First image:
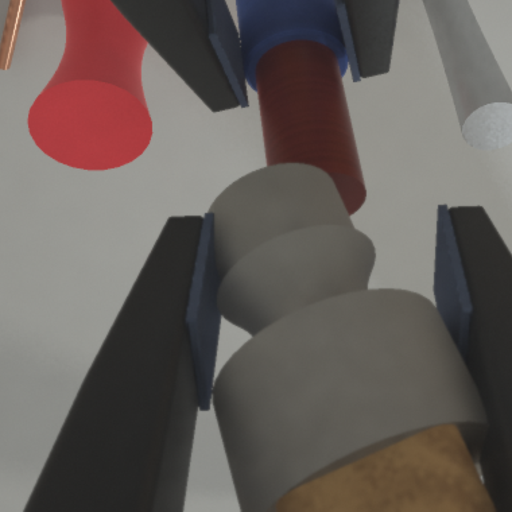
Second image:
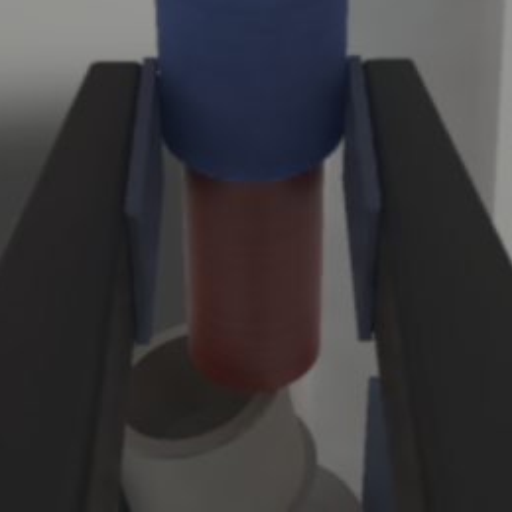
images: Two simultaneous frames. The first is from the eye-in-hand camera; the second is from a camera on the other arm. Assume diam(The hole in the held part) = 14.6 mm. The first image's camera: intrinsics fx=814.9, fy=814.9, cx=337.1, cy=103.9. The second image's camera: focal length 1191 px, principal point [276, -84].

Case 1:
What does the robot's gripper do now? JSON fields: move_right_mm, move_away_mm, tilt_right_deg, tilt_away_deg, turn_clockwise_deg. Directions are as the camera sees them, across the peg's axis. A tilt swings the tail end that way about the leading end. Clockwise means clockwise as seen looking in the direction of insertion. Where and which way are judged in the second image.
{"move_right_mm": 6.5, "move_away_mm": 3.3, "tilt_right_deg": -11, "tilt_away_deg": 4, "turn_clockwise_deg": 0}
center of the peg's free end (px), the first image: [319, 200]
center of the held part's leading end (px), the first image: [271, 209]
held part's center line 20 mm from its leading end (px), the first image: [318, 334]
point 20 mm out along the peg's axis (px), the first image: [342, 333]
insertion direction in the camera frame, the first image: [-0.16, -0.76, 0.64]
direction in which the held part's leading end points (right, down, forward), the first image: [-0.34, -0.66, 0.67]
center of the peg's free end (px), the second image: [254, 341]
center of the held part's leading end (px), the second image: [190, 382]
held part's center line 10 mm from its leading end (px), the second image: [212, 459]
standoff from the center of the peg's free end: 1.9 mm
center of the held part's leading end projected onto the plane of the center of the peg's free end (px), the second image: [189, 368]
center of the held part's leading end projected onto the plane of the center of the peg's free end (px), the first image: [269, 197]
